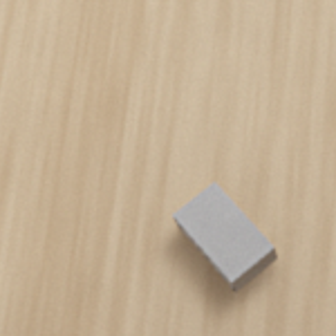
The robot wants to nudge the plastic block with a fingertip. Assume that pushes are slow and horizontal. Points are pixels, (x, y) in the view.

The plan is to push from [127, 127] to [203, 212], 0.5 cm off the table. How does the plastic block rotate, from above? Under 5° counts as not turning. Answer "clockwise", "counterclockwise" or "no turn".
no turn
